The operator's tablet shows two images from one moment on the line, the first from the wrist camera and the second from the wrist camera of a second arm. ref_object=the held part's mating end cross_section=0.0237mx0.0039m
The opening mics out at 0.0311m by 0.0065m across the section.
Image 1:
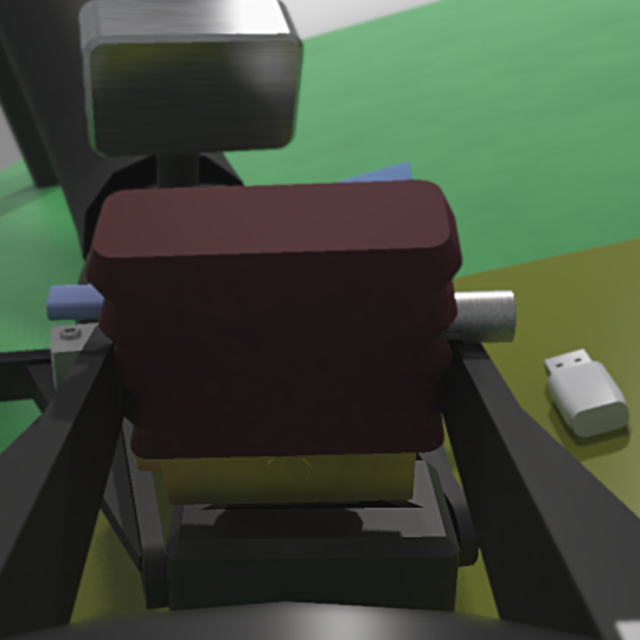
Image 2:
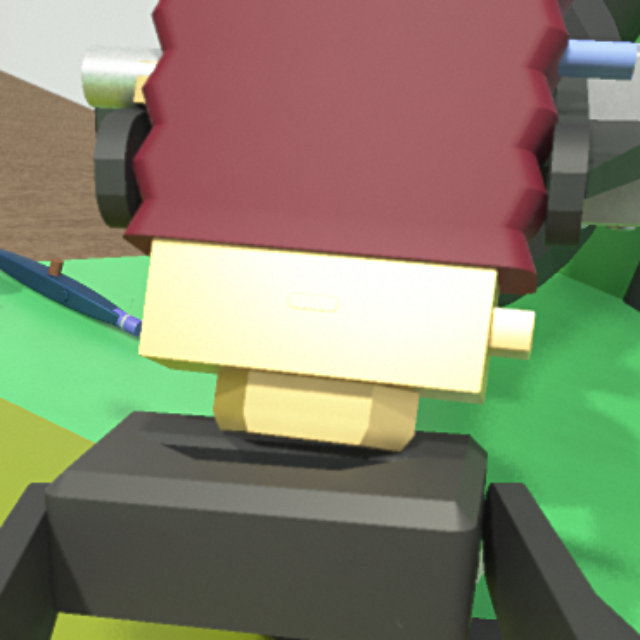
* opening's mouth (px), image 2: (273, 453)
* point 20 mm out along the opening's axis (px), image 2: (275, 274)
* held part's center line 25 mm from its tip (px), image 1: (285, 394)

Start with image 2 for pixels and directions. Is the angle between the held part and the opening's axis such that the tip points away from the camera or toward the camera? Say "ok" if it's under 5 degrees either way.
toward

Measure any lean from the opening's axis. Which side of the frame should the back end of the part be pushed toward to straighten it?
Left

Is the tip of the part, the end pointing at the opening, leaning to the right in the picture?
No
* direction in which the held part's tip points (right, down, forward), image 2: [-0.13, 0.99, 0.02]
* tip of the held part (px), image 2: (305, 439)
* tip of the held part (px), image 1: (292, 496)
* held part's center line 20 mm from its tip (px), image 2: (329, 263)
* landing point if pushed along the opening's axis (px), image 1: (292, 502)
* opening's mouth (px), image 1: (311, 494)

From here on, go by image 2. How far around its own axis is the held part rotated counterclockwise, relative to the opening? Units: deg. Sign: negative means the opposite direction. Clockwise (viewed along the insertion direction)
-2
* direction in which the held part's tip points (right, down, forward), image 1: [0.05, 0.69, 0.72]
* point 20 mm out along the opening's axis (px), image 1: (312, 387)

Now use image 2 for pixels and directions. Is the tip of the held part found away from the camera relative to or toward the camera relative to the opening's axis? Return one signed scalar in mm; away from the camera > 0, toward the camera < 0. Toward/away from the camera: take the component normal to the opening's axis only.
+1.7

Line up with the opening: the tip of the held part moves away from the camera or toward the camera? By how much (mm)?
1.7 mm toward
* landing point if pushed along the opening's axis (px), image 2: (305, 449)
